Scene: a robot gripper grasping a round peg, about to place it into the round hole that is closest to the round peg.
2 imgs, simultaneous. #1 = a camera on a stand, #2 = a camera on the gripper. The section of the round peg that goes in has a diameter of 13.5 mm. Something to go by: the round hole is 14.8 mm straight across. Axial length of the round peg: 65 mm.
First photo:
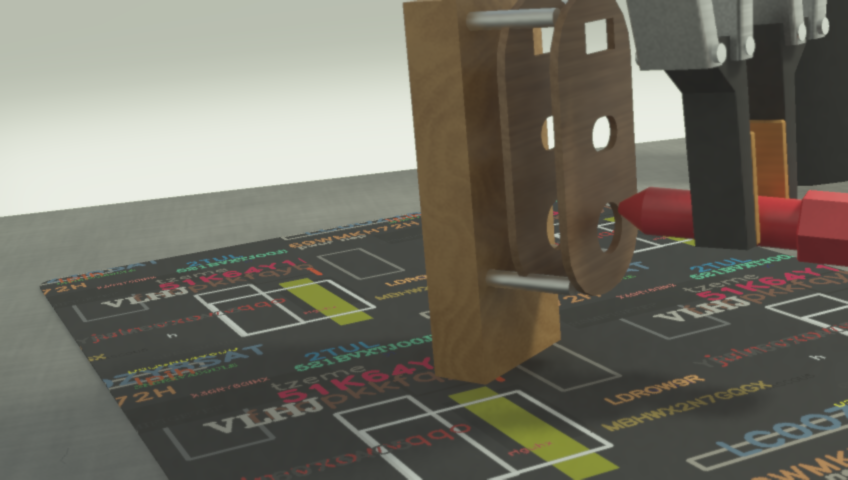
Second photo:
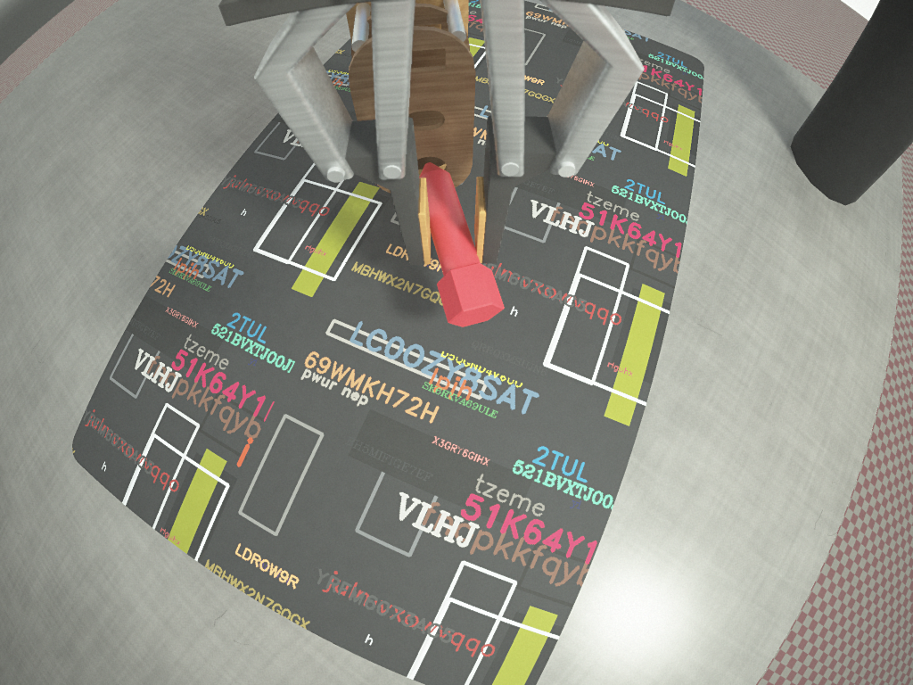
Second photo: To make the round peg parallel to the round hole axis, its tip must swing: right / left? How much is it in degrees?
10° right
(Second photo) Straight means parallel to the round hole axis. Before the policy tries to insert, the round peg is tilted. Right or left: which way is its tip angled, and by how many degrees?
Left, 10 degrees
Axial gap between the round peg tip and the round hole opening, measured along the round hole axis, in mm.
3.4 mm
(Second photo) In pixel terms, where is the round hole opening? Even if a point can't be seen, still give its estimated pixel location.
[428, 169]
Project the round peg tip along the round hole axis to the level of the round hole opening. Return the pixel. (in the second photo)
[428, 159]
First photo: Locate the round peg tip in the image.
[619, 207]
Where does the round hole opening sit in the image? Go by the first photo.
[610, 228]
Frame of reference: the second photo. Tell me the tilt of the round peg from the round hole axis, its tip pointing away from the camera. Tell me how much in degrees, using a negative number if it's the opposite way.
-5
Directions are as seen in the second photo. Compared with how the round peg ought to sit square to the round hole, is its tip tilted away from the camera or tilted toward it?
Toward it
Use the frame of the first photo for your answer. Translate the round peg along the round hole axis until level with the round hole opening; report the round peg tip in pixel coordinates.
[609, 207]
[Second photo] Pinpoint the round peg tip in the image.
[428, 165]
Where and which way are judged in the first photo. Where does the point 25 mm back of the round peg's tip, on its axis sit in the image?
[708, 216]
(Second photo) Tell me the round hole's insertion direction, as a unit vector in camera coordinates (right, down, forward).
[-0.10, -0.94, 0.34]
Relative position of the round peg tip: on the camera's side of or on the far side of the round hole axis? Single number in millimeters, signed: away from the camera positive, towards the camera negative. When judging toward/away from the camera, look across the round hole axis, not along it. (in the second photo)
-6.1
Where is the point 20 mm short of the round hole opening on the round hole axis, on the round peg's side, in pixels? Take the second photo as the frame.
[432, 207]
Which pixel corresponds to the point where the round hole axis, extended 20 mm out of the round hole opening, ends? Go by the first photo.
[675, 232]
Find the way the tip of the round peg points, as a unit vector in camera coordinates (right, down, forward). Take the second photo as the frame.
[-0.27, -0.93, 0.25]
